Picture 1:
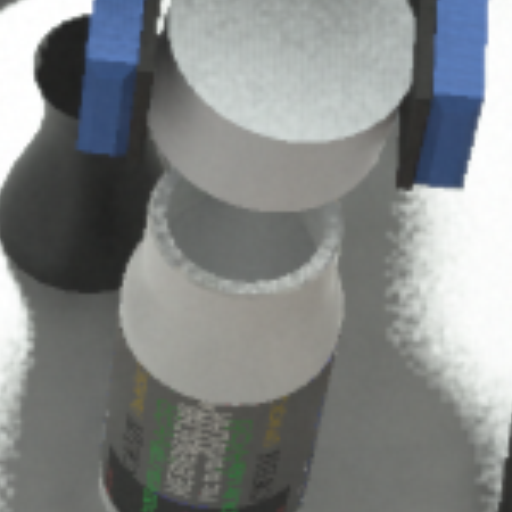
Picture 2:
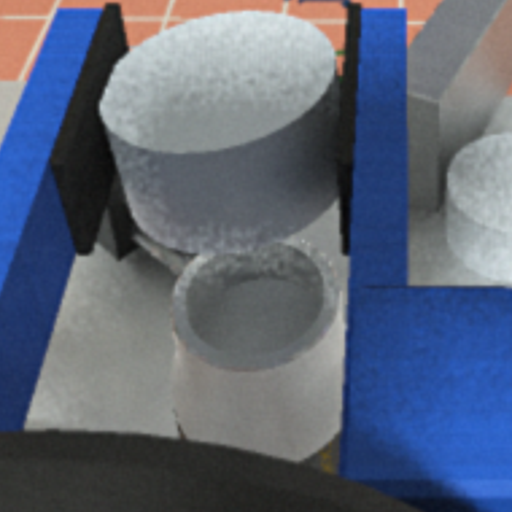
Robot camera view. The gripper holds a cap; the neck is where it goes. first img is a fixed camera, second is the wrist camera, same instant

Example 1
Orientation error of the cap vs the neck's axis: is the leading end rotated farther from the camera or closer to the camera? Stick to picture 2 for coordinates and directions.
Closer
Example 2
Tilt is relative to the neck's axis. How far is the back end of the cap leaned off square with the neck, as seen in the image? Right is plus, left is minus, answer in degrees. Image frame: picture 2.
-4.8°
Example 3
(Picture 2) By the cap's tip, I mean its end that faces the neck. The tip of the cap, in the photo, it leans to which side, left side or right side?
right
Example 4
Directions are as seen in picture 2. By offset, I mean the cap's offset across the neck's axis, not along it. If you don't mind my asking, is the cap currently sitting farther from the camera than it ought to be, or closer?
farther
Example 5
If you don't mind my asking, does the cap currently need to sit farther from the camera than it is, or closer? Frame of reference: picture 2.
closer
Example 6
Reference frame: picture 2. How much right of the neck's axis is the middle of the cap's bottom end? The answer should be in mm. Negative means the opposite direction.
0
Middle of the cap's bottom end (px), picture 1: x=265, y=106
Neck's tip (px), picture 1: x=246, y=217
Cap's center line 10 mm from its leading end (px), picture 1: x=281, y=65
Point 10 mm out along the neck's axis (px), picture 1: x=253, y=173
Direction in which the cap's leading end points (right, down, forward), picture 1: [-0.09, 0.43, 0.90]
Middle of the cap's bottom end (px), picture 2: x=241, y=173
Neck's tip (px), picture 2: x=255, y=295
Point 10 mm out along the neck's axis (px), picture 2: x=250, y=253
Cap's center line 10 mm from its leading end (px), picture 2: x=228, y=119
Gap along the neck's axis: 26 mm
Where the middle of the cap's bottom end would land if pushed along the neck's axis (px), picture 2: x=256, y=289
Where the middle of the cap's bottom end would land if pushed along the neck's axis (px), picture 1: x=245, y=223
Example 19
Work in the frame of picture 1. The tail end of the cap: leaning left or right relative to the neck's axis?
Right
